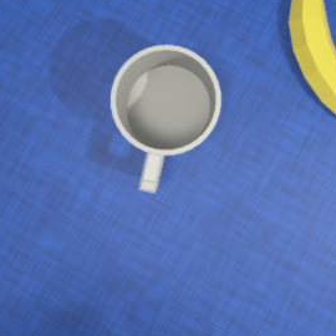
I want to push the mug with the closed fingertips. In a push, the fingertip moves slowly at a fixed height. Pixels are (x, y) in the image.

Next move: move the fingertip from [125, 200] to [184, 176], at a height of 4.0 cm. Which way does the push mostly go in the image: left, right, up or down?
right

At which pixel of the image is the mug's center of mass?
[166, 111]

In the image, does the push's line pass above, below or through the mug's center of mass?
Below it

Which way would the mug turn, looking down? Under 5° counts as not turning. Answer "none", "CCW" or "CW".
CCW
